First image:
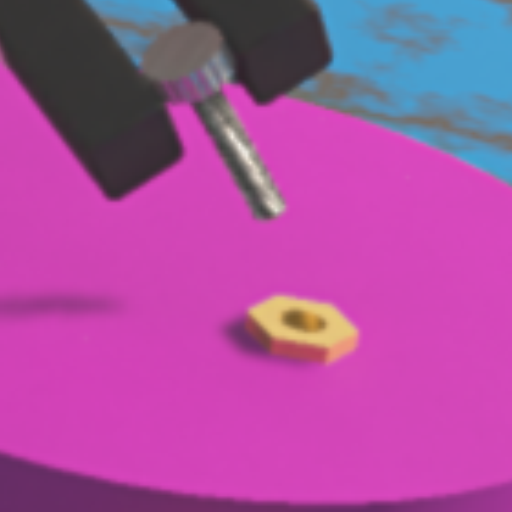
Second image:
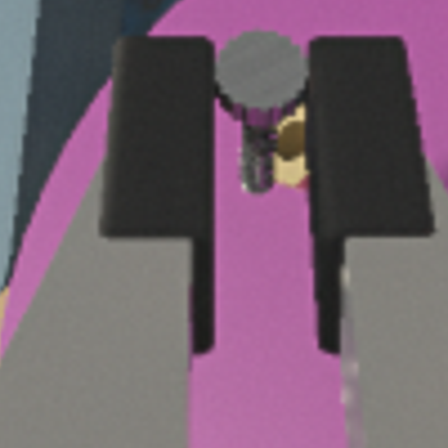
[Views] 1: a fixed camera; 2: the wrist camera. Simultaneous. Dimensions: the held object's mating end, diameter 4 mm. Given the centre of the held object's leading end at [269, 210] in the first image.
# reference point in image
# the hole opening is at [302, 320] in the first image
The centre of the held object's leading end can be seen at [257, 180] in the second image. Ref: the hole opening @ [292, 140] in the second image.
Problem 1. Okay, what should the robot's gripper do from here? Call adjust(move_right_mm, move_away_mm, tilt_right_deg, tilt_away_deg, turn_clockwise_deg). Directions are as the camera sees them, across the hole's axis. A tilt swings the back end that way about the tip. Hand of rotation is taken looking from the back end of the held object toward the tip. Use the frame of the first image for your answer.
adjust(5.5, -7.5, 29, 20, 0)
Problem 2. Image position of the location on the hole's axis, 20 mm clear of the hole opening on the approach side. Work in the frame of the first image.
[330, 158]
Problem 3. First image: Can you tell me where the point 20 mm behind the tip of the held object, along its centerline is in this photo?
[197, 82]
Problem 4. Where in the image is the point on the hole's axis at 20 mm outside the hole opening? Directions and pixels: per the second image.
[194, 73]
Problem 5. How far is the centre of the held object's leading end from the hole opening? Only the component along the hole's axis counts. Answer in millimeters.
9.1 mm
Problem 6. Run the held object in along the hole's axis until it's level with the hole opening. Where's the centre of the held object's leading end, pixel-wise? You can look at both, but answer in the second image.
[301, 208]
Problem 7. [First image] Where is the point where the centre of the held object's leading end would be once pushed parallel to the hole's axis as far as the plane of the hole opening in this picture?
[257, 282]
